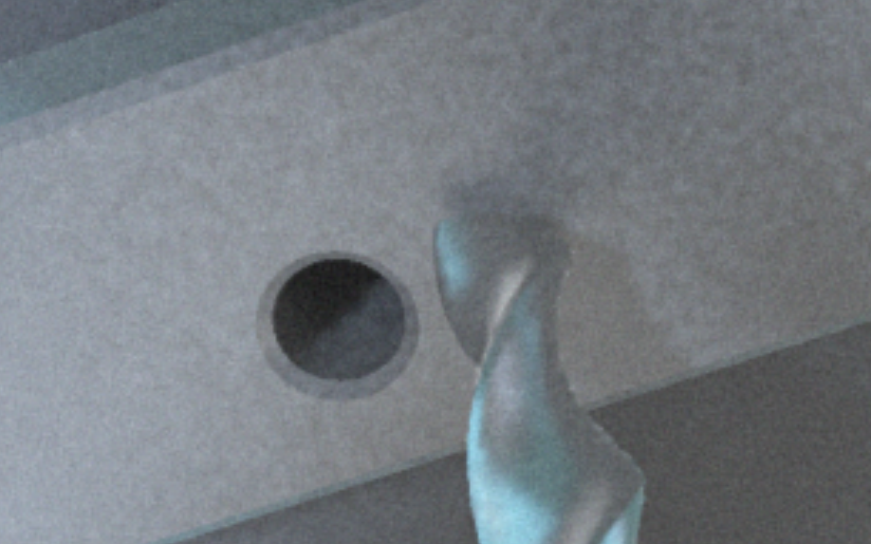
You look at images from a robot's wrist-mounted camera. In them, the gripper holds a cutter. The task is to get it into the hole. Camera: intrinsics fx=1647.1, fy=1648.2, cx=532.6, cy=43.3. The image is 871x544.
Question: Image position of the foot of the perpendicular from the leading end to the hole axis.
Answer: (332, 346)
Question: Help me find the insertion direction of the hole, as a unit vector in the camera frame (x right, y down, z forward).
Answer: [-0.01, -0.28, 0.96]
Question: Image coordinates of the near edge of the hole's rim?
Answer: (345, 265)
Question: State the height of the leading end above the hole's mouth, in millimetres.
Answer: 3.2
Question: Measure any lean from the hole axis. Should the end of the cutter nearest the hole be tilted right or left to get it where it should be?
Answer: right
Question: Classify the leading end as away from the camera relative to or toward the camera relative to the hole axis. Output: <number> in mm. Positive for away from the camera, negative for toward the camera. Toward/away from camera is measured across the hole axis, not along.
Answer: -9.9
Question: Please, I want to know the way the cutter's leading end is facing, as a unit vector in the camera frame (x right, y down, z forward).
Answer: [-0.14, -0.40, 0.91]
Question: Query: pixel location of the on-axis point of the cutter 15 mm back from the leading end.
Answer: (527, 362)
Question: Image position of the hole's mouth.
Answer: (337, 327)
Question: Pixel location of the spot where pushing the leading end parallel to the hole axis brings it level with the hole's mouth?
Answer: (499, 223)
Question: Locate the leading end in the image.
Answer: (499, 240)
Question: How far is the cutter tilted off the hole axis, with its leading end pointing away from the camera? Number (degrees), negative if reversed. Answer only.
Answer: -7
